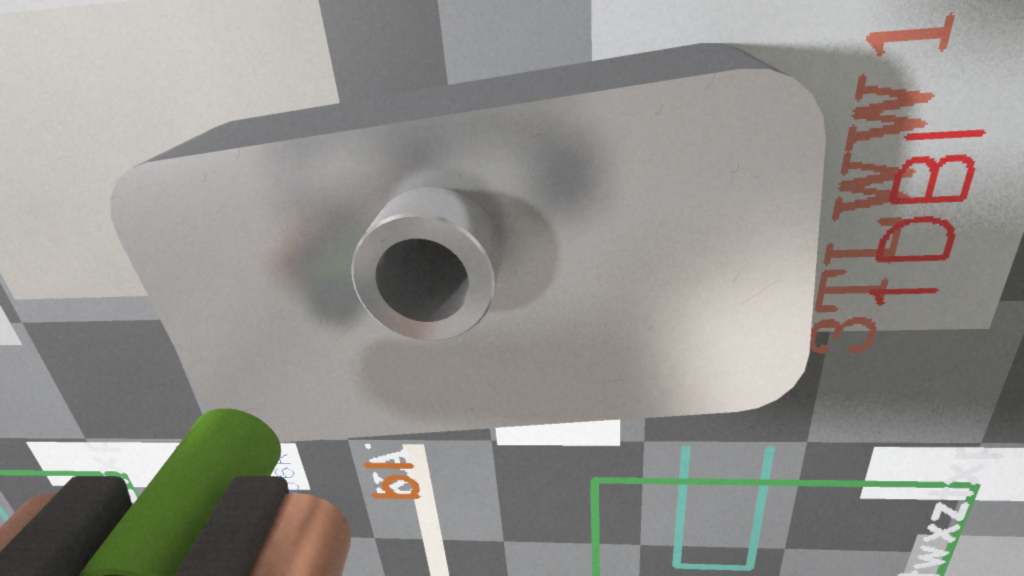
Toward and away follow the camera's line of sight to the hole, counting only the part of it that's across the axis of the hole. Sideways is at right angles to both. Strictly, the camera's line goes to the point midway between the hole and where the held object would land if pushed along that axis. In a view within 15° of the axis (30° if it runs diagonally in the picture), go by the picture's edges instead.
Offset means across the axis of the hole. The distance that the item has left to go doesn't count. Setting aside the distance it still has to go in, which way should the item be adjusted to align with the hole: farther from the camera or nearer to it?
Nearer
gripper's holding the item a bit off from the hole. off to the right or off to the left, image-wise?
to the left
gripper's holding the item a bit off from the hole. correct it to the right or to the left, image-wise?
to the right
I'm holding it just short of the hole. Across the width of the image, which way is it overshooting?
To the left.
